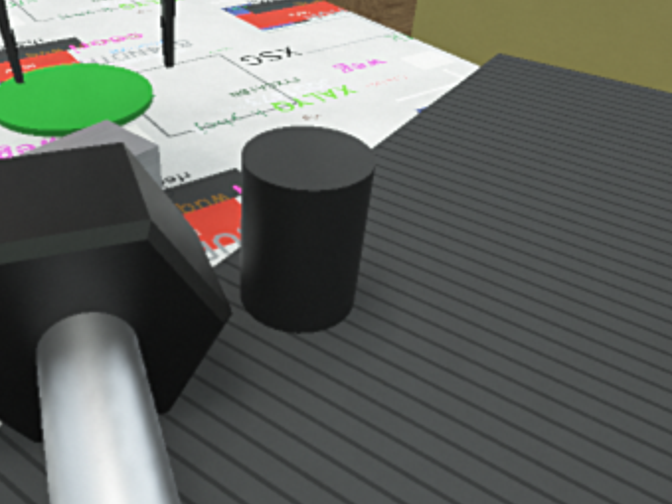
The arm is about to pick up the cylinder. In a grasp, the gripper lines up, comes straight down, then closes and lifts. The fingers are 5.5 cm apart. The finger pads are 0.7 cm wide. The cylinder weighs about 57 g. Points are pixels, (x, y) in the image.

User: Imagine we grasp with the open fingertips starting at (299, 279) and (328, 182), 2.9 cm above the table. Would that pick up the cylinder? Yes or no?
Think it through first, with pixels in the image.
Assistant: Way in: clear.
The fingers overlap it by 2.4 cm from their tips.
Width at the pads: 3.8 cm
Once gripped, the pads press on it about 5° from head-on.
Weight: about 57 g
Center of mass: (302, 230), 0.4 cm horizontally from the middle of where it's gripped
The pads can hold that.
Answer: Yes
